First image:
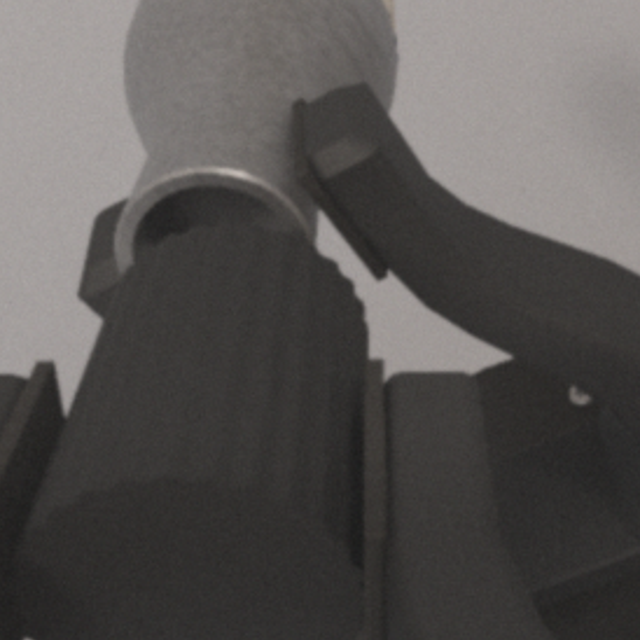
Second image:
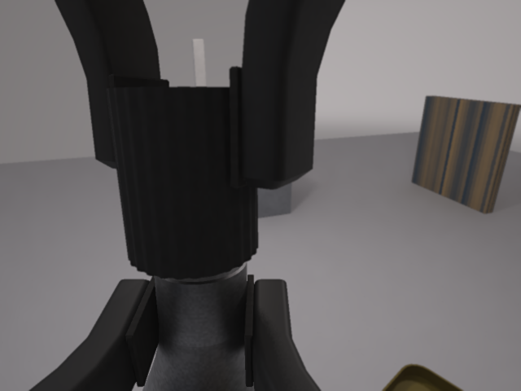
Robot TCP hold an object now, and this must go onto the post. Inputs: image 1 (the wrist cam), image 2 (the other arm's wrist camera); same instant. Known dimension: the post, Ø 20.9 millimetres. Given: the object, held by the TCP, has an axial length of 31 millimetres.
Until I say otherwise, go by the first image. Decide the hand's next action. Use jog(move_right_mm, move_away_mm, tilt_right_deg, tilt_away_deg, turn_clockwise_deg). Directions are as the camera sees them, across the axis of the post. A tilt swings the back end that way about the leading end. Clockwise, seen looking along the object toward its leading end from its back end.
jog(-4.1, -4.3, 0, -1, 0)
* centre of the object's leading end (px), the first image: (239, 330)
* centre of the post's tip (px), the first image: (214, 256)
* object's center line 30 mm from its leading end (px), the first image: (192, 590)
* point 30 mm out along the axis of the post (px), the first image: (159, 476)
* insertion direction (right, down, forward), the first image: [-0.01, -0.46, 0.89]
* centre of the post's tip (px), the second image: (201, 259)
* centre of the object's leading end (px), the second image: (195, 246)
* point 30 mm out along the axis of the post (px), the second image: (194, 125)
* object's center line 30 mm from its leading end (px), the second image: (185, 95)
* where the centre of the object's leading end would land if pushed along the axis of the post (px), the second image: (196, 271)
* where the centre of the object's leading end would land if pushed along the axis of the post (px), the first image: (246, 297)
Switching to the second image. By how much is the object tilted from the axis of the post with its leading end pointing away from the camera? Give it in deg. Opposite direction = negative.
1
